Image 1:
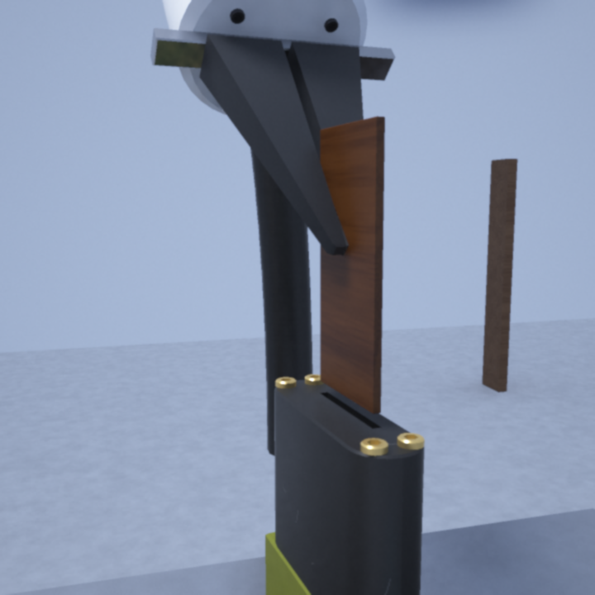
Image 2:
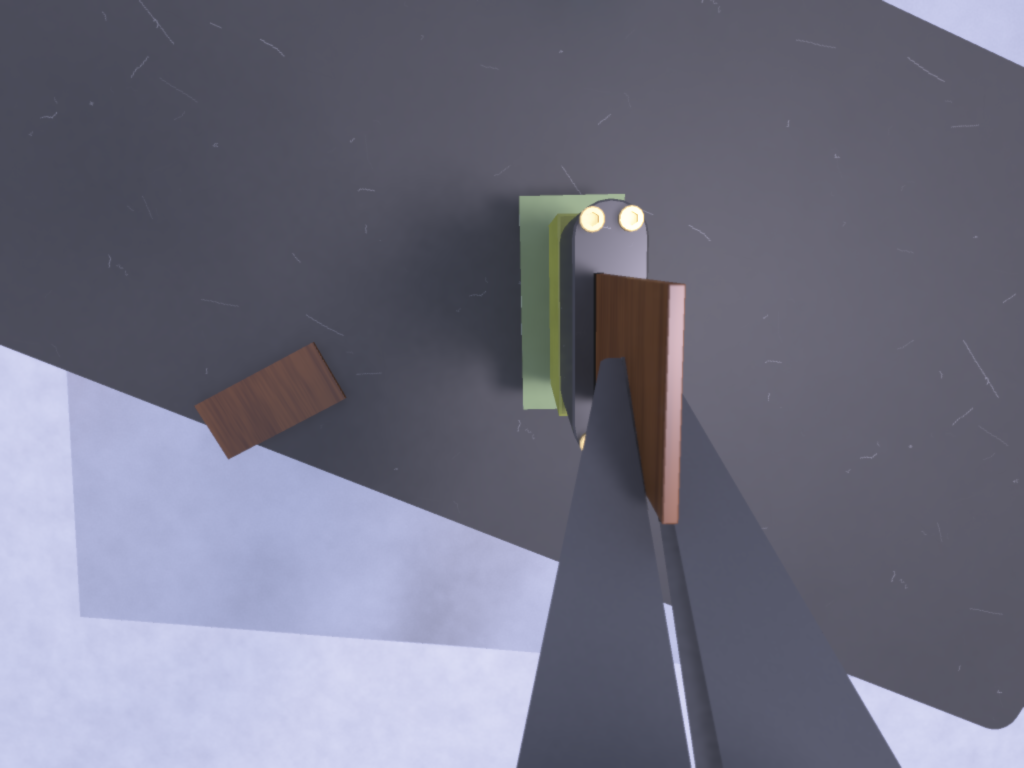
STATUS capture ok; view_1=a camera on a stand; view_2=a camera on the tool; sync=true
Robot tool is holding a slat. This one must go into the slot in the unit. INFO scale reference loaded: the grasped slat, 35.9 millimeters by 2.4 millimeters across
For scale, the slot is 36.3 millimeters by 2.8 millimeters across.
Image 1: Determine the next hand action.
It's lined up and straight, so push it straight in.
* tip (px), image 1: [348, 395]
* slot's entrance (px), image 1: [348, 408]
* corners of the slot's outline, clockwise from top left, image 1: [319, 393], [327, 392], [381, 427], [372, 428]
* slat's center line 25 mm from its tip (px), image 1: [348, 312]
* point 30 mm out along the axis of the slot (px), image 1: [349, 309]
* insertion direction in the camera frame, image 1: [0.00, 0.99, 0.15]
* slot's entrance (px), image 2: [598, 338]
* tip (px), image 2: [600, 340]
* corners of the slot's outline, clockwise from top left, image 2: [593, 272], [604, 272], [603, 401], [593, 402]
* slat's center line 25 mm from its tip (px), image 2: [615, 354]
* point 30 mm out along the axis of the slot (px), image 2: [615, 354]
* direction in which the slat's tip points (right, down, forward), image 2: [0.00, -0.19, 0.98]
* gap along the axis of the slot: 4.0 mm
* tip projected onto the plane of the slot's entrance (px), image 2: [598, 338]
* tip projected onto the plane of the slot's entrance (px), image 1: [348, 408]

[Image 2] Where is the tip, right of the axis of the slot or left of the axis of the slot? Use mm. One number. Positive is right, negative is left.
0.0
